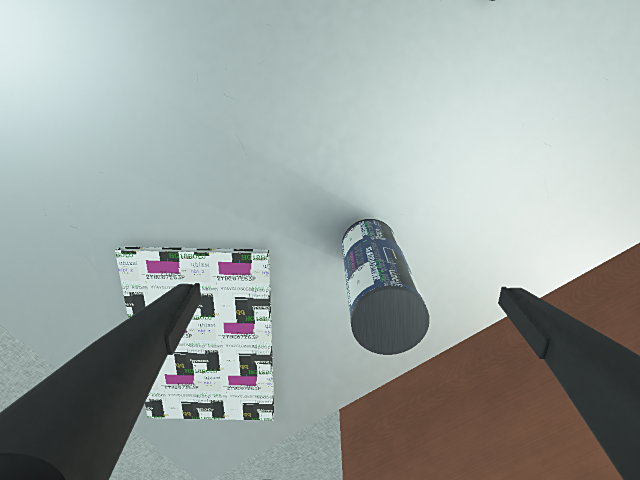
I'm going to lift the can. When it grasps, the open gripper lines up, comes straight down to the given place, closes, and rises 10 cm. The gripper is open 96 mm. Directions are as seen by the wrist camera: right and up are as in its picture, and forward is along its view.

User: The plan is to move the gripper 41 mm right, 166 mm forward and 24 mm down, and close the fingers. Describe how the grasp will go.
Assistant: It's held firmly, and lifts cleanly.

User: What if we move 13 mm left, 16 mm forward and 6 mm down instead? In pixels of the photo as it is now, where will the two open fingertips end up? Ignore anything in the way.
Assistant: (179, 300) and (444, 304)

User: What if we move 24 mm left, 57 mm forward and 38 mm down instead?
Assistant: (185, 358) and (392, 360)

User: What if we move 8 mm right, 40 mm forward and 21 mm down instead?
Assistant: (249, 329) and (476, 331)

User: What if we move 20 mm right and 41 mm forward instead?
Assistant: (276, 278) and (503, 281)

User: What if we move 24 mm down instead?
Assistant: (200, 364) and (499, 367)

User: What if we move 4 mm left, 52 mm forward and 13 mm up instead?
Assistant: (226, 247) and (439, 250)

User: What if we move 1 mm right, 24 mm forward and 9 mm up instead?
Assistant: (222, 259) and (473, 262)
